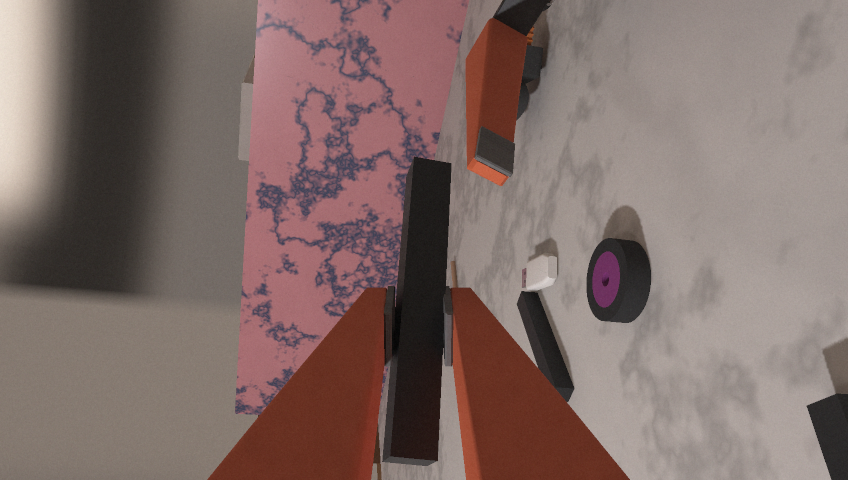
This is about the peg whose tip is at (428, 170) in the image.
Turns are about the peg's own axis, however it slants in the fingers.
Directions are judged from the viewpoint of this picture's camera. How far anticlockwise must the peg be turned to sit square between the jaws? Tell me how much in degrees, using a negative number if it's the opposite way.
12
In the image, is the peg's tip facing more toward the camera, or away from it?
away
